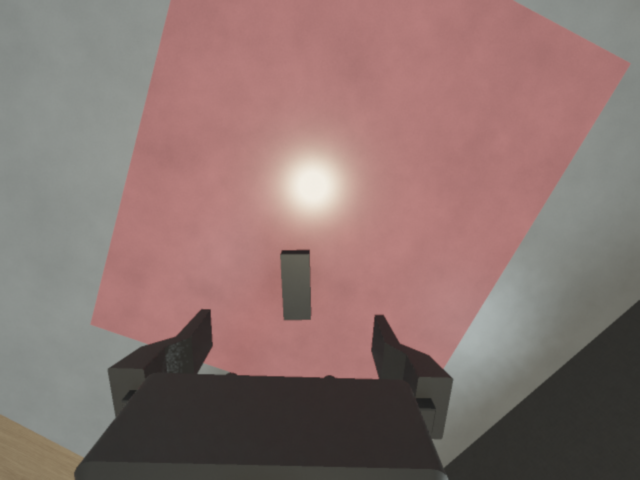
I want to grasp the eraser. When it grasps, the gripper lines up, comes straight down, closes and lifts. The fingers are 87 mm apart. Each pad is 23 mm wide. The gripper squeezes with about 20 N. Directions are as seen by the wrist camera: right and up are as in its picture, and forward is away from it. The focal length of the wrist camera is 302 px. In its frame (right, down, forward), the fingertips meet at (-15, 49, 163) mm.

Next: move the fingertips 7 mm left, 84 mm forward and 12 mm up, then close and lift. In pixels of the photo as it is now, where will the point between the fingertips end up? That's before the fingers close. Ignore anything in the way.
(293, 285)

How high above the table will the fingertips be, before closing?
7 mm

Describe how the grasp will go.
It's held firmly, and lifts cleanly.

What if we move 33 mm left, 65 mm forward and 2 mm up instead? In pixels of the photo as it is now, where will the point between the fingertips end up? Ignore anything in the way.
(256, 302)

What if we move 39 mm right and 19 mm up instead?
(365, 296)

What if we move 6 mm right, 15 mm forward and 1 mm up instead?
(305, 320)

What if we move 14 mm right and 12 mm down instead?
(319, 352)

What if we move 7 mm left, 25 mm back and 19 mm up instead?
(273, 305)

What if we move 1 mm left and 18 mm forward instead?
(294, 321)

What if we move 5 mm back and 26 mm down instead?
(291, 384)

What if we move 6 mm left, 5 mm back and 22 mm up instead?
(280, 292)
